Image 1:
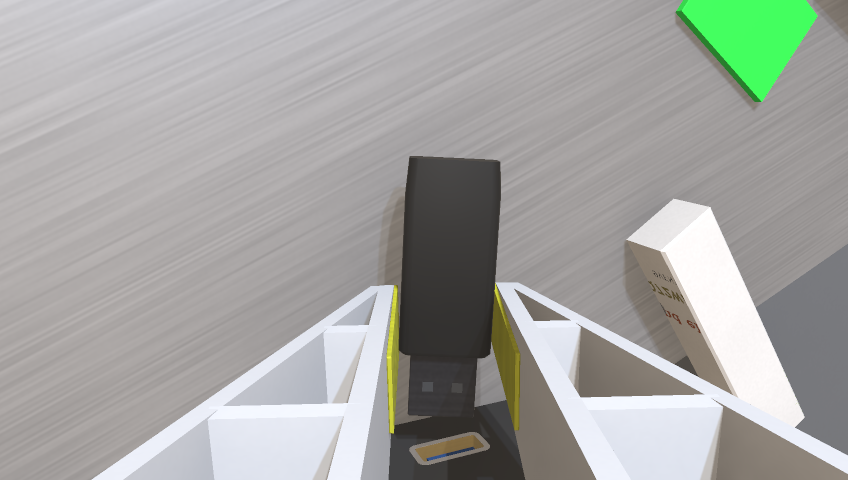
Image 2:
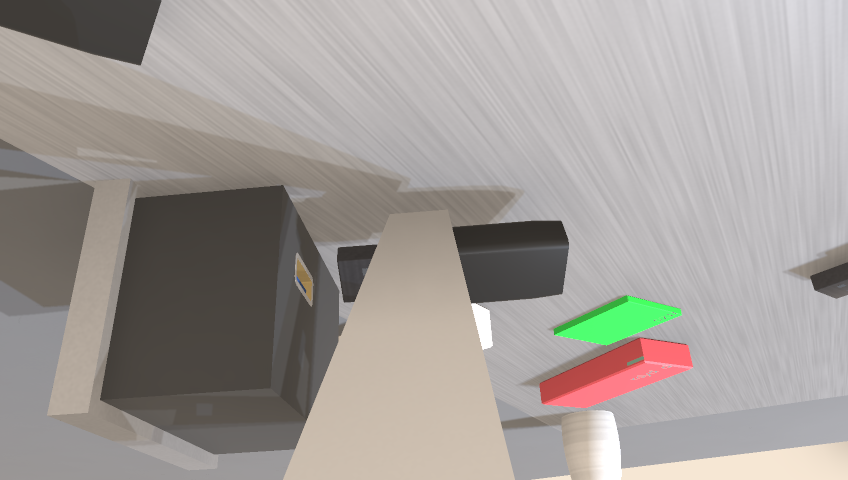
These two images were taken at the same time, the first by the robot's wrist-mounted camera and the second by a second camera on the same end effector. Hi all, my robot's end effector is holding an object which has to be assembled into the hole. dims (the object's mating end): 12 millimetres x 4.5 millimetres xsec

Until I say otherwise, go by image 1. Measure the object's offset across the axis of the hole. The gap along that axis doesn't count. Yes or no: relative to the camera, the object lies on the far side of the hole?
No

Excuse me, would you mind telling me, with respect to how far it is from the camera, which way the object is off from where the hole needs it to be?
Too near the camera

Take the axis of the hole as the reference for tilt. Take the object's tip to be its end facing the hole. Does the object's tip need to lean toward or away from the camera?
It needs to lean away from the camera.

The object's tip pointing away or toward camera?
toward

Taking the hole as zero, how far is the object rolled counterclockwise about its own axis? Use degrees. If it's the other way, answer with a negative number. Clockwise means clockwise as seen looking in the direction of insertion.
-22

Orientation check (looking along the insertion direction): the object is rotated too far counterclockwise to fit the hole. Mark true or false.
False

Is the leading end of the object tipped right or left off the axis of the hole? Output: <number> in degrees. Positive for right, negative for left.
-4

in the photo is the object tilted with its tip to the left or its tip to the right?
left

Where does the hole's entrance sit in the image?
(449, 447)

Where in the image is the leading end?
(440, 412)

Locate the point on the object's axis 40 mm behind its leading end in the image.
(452, 195)

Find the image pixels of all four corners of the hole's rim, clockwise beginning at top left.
(414, 448), (473, 434), (485, 446), (424, 462)

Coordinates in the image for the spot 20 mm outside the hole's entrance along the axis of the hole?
(448, 349)

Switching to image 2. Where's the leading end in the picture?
(340, 275)

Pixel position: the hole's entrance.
(304, 280)

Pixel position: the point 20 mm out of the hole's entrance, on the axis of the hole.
(398, 272)

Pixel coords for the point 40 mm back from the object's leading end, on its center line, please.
(531, 260)

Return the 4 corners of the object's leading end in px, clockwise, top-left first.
(337, 246), (343, 288), (343, 303), (336, 261)

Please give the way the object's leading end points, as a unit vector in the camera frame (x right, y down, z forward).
[-1.00, 0.08, -0.04]

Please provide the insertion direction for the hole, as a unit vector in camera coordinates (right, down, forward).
[-0.99, 0.08, 0.06]

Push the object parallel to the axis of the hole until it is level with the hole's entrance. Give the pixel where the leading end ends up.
(301, 278)

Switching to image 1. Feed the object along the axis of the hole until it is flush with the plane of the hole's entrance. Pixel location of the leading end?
(441, 451)

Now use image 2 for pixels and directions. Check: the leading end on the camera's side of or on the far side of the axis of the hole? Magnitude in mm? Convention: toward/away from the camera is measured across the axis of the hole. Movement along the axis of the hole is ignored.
Camera's side, 2 mm

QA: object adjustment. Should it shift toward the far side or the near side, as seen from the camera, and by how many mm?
Far side, 2 mm

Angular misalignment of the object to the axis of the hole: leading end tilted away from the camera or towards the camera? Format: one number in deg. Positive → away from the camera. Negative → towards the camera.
-6

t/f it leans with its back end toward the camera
false
